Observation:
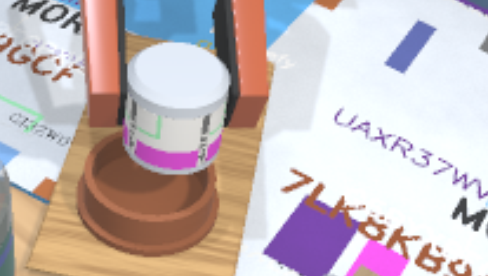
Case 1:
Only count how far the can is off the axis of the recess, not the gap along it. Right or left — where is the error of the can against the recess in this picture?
Right
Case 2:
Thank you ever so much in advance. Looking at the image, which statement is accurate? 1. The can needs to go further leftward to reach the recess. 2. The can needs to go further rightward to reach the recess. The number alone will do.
1
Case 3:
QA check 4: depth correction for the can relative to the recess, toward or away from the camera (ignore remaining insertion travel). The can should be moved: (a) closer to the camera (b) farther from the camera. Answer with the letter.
a
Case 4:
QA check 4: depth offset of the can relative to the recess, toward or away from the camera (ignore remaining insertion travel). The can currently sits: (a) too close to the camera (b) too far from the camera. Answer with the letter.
b
